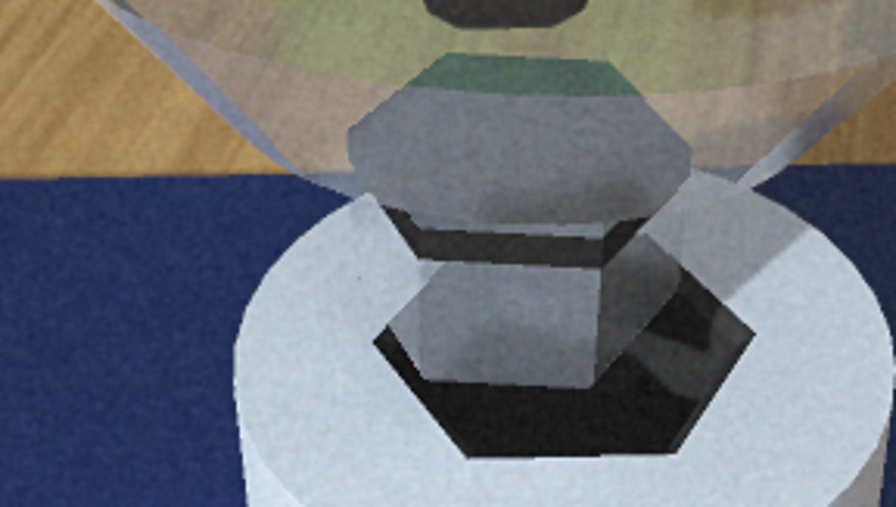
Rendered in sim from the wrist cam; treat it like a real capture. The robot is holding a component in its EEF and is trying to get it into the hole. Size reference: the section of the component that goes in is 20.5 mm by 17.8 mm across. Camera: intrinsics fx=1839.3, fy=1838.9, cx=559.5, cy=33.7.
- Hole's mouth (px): (564, 337)
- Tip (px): (514, 290)
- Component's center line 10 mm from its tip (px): (518, 163)
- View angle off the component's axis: 49 deg
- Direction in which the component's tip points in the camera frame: [-0.04, 0.84, 0.54]
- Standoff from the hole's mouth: 2.1 mm
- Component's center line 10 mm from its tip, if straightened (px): (513, 160)
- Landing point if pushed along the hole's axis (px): (515, 316)
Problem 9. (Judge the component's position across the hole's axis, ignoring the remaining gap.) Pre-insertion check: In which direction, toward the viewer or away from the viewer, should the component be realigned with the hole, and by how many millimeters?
Toward the viewer, 2.0 mm
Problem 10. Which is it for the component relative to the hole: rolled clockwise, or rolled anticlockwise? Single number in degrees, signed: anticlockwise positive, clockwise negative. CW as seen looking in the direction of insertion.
-4
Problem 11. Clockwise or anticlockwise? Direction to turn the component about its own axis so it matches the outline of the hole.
Anticlockwise
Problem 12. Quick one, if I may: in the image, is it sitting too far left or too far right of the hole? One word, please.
left
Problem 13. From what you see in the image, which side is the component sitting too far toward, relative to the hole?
The left
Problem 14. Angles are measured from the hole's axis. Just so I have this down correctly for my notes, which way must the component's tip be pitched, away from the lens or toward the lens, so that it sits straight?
Toward
